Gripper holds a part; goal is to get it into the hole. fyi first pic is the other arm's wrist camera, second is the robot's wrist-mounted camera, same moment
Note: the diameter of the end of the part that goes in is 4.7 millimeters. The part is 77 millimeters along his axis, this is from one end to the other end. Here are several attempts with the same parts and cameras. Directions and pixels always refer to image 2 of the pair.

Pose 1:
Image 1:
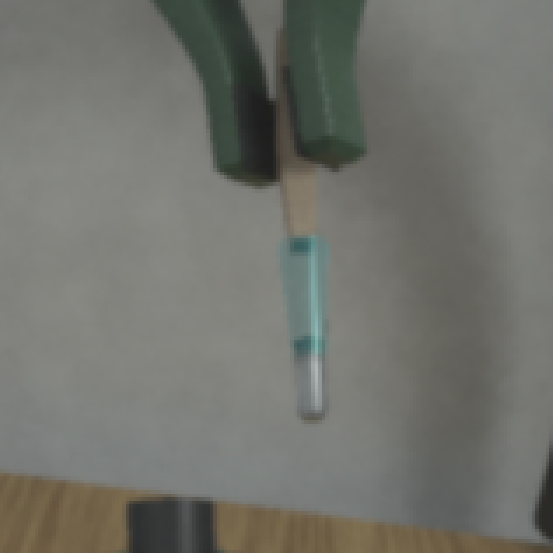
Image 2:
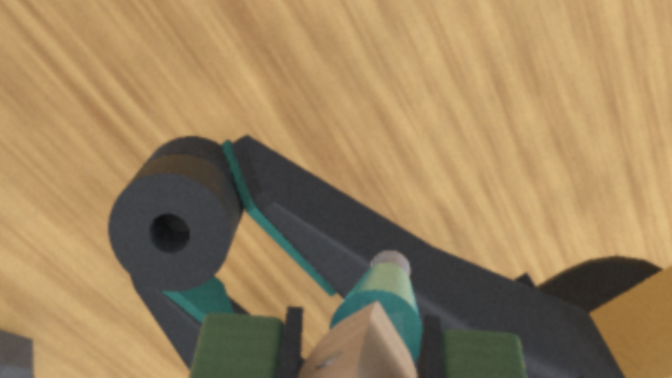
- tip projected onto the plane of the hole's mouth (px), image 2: (388,240)
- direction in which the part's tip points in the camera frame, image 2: [0.04, -0.31, 0.95]

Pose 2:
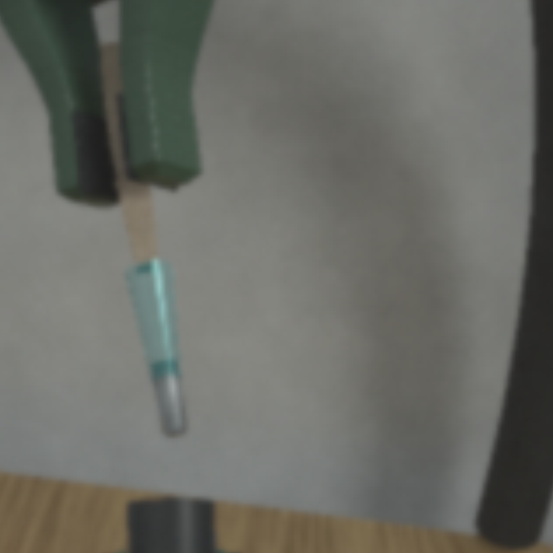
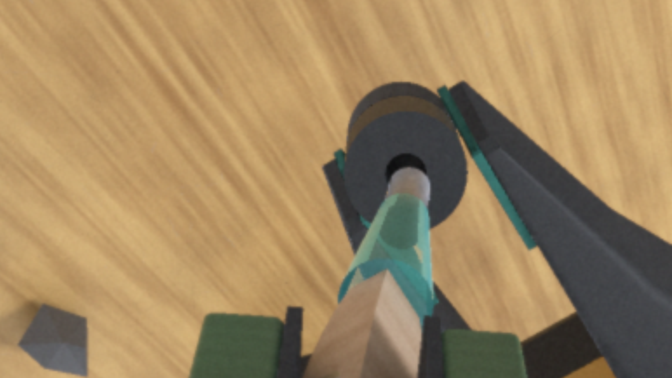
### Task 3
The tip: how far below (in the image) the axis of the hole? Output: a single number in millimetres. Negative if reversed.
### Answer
-1.6
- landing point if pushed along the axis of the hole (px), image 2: (407,161)
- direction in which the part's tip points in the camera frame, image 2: [0.09, -0.51, 0.85]

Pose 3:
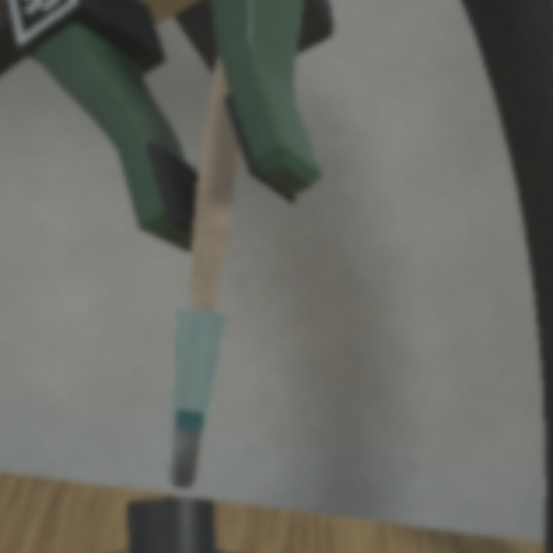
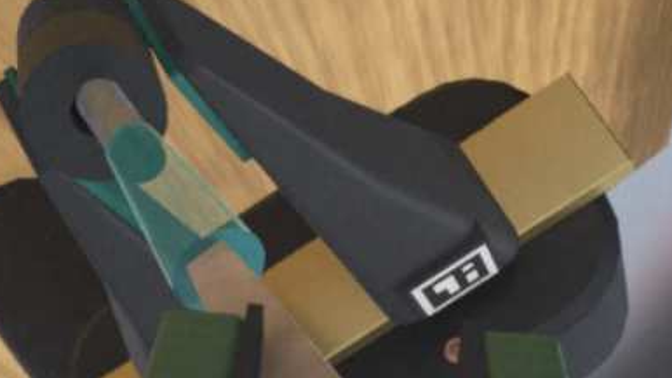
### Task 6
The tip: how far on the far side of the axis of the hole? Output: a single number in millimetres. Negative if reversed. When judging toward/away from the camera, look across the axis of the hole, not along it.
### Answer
-3.3
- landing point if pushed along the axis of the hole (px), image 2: (93,83)
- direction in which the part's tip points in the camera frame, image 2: [-0.50, -0.65, 0.58]

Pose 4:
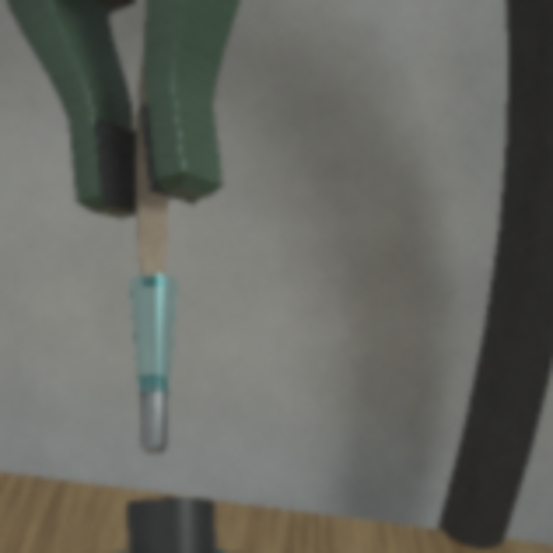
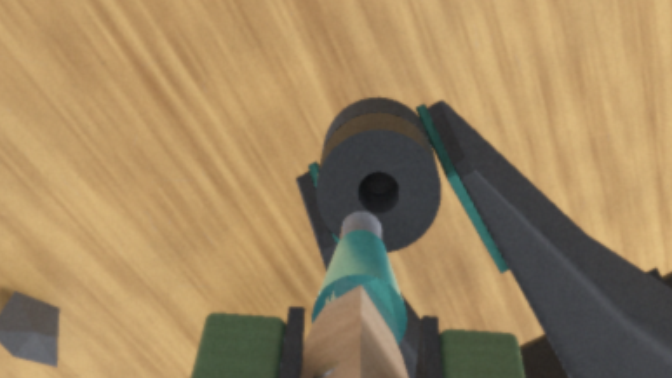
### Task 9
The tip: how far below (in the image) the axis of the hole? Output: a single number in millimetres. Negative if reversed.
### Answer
2.0
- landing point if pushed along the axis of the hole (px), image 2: (361,209)
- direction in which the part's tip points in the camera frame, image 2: [-0.02, -0.41, 0.91]
